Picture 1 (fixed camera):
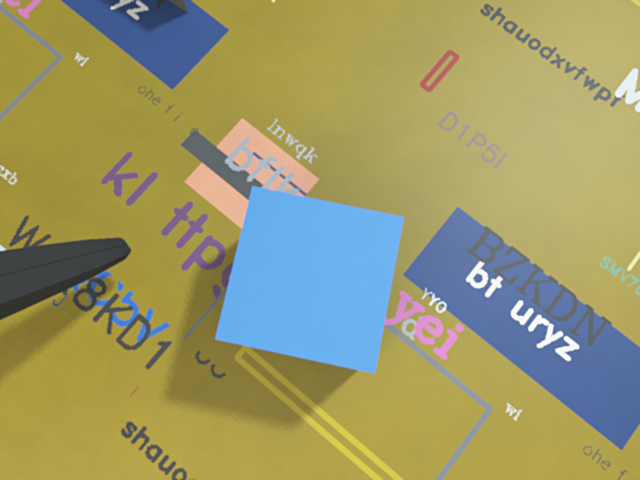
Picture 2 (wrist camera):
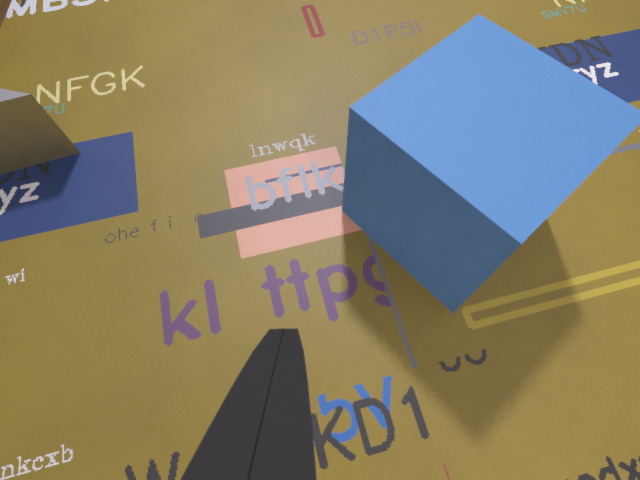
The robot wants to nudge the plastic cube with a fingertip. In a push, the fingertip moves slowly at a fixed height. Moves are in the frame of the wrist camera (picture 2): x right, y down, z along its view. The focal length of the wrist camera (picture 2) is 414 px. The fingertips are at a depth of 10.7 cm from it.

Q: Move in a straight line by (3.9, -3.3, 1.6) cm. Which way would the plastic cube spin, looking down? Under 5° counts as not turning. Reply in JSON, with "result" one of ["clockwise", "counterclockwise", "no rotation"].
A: {"result": "no rotation"}

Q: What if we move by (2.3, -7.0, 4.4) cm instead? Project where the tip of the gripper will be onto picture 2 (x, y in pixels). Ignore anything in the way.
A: (357, 116)
